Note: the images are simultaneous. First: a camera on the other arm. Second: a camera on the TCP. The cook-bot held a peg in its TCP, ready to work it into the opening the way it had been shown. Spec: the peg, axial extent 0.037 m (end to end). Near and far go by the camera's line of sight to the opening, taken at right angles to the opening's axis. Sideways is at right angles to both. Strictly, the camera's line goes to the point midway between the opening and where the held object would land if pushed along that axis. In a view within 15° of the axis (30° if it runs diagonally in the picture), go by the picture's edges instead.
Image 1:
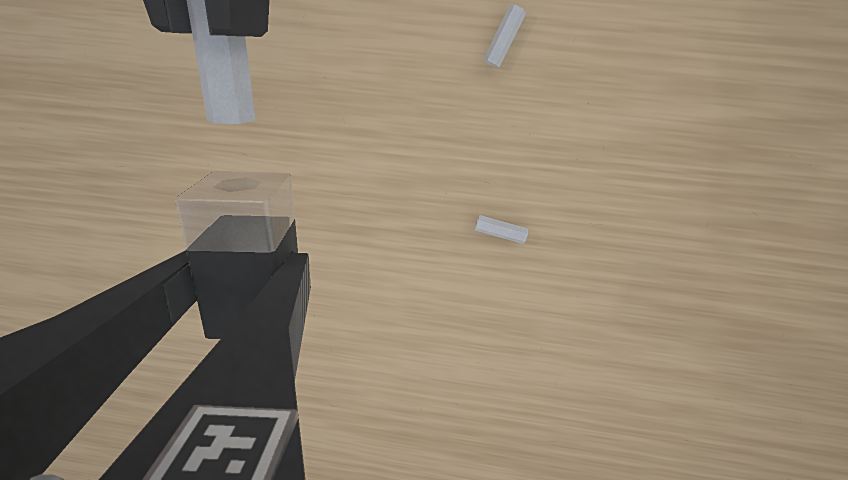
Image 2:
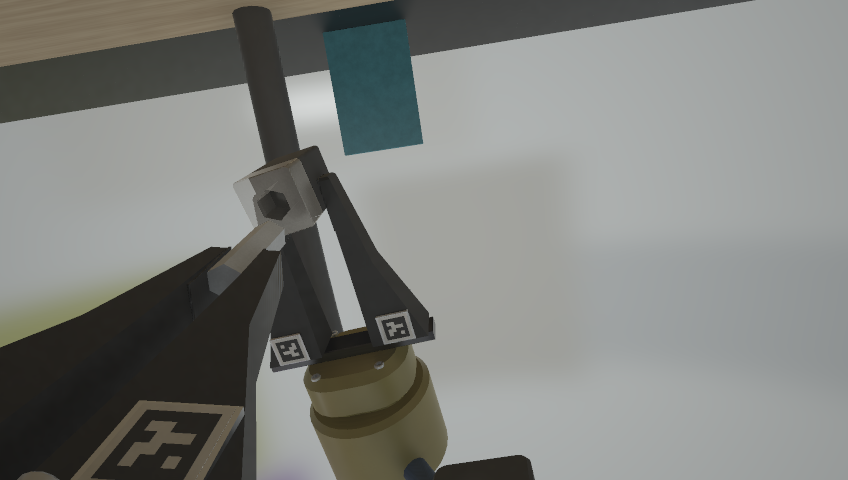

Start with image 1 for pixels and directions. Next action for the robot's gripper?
Twist the peg 21.6° anticlockwise, as seen from its tail end. Shift the peg 0.7 mm to the left and 7.3 mm further from the camera. Then guide it straight in.
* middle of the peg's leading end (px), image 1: (231, 120)
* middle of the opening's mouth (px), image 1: (238, 184)
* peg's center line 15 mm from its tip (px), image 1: (222, 59)
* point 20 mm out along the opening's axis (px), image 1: (228, 116)
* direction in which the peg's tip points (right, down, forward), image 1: [-0.05, 0.90, 0.43]
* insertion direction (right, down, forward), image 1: [-0.05, 0.90, 0.43]
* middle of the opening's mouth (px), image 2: (273, 205)
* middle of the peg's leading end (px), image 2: (270, 235)
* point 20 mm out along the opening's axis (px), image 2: (255, 222)
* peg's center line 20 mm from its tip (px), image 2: (249, 257)
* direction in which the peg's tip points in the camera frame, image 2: [0.02, -0.38, 0.92]
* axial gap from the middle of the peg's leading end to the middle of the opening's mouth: 20.3 mm
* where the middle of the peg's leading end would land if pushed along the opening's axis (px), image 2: (287, 217)
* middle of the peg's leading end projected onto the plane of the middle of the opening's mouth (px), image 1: (241, 192)
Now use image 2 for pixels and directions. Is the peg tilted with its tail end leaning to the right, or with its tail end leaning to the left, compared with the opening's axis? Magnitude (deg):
0.0°
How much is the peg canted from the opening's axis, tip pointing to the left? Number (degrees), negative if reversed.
0.0
